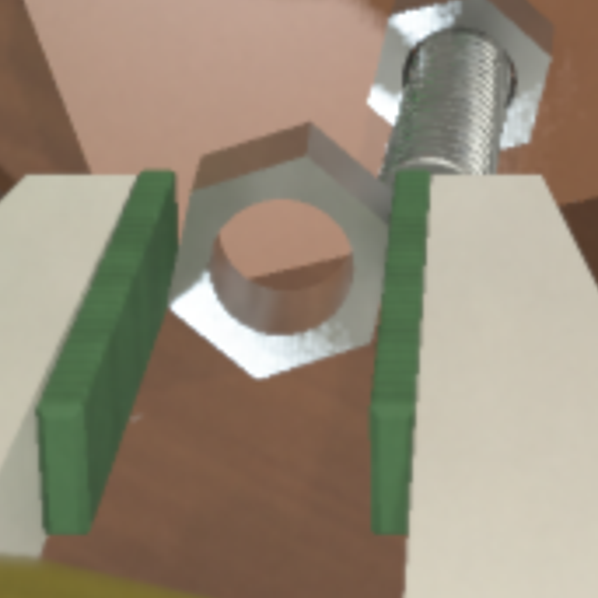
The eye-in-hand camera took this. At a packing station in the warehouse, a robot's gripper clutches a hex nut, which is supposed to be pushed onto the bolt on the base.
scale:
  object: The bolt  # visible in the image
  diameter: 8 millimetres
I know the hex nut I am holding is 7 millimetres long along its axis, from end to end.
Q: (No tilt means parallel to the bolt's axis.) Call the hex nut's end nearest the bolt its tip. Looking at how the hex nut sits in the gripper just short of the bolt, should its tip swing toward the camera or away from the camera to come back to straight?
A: Its tip should swing 8° toward the camera.
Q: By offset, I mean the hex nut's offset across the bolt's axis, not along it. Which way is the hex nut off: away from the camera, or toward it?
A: away
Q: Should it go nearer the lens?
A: Yes
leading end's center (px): [287, 226]
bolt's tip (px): [429, 212]
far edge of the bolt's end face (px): [414, 261]
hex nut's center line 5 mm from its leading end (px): [283, 256]
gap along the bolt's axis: 3 mm
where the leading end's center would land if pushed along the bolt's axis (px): [294, 208]
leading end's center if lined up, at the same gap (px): [425, 230]
